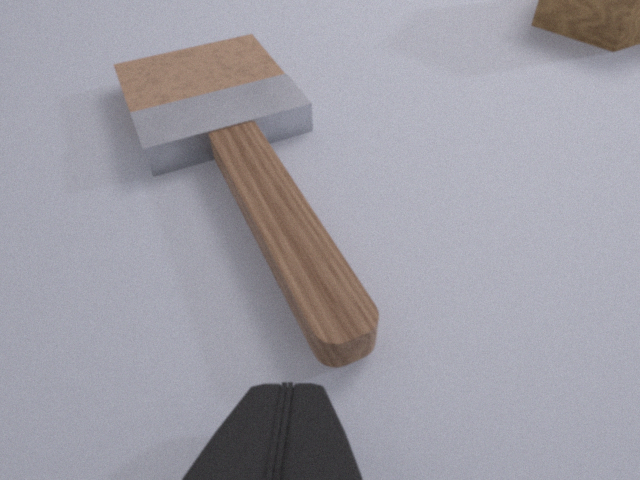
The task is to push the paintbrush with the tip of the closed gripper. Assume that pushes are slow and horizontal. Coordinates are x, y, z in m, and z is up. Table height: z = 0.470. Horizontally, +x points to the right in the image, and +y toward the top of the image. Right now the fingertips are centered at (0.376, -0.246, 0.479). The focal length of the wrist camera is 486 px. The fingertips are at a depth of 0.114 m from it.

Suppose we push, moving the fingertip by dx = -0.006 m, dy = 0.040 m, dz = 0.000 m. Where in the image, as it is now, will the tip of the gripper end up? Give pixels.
(272, 260)

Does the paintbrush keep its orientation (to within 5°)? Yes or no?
Yes

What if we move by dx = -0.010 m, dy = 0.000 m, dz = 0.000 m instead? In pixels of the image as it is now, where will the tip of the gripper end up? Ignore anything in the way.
(244, 391)

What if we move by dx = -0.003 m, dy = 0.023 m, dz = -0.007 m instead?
(281, 325)

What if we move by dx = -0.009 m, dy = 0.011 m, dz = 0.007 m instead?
(249, 335)

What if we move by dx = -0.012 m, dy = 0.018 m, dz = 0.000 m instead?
(244, 325)

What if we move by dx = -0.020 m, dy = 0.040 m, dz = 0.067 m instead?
(165, 34)
